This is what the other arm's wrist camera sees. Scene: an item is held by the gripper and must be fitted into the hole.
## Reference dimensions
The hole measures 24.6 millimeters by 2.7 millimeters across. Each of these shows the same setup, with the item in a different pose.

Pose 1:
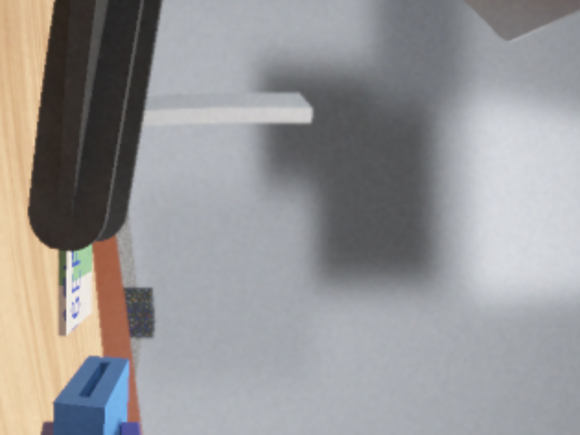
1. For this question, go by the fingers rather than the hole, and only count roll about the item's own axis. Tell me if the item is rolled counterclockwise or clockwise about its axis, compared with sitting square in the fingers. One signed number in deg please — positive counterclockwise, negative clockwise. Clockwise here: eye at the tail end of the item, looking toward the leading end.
0
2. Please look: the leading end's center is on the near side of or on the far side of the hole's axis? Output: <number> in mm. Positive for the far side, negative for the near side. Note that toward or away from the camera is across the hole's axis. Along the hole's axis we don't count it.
+3.0
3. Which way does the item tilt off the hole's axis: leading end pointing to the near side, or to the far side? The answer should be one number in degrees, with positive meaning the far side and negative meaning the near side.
0
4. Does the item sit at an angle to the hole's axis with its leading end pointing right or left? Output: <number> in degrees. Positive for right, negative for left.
0
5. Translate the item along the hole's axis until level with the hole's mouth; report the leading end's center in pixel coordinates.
[75, 373]

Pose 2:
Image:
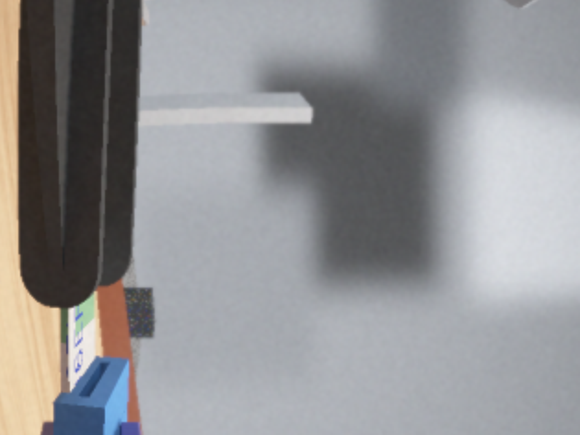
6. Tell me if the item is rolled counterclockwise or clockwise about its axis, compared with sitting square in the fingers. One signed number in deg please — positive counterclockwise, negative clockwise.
+5
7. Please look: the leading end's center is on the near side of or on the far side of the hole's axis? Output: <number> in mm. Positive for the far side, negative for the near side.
-3.3
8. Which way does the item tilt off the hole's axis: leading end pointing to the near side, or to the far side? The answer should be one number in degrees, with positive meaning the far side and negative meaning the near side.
0
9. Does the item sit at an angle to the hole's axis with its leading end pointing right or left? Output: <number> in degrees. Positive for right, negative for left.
0
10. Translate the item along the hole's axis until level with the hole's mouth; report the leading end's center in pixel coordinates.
[79, 382]

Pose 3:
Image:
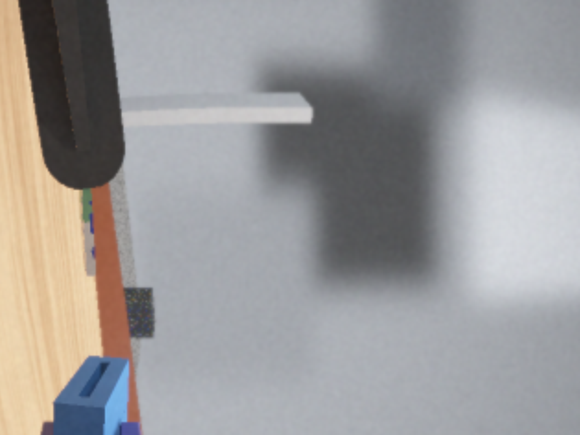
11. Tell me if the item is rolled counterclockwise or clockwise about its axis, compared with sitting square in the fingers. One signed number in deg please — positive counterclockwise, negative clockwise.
0
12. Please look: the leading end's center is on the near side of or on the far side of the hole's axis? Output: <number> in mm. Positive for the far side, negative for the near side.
+1.3
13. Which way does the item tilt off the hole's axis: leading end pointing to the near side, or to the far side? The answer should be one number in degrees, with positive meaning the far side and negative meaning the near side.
-1
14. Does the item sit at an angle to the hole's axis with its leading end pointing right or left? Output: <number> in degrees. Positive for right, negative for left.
+4
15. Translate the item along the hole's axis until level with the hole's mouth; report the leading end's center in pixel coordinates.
[87, 376]

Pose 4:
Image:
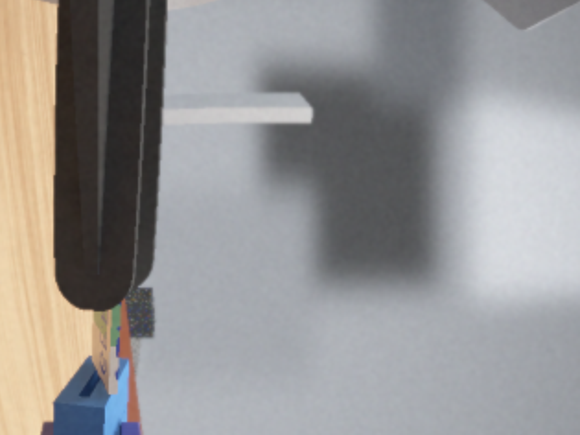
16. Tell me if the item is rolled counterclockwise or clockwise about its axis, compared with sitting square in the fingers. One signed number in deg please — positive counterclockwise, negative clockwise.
+26
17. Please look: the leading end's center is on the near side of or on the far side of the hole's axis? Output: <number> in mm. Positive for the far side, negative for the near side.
-0.4
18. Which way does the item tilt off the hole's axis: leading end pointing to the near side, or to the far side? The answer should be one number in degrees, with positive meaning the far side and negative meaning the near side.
0
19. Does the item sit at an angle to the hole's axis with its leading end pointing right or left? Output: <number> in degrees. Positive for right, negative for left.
-1
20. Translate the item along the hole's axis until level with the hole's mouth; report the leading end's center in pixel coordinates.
[103, 378]
